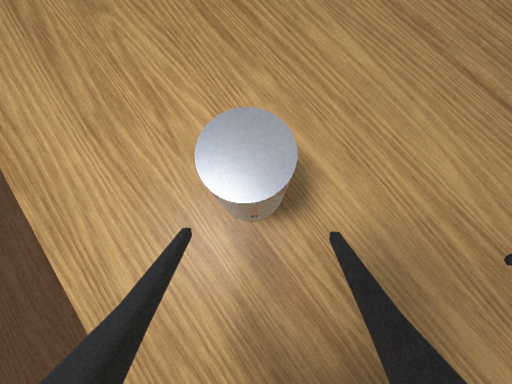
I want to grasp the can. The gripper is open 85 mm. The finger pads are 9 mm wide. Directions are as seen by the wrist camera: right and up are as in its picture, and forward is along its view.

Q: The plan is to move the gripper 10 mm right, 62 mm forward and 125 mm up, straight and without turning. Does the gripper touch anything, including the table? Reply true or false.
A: true

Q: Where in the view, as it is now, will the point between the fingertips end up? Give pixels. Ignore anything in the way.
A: (270, 78)
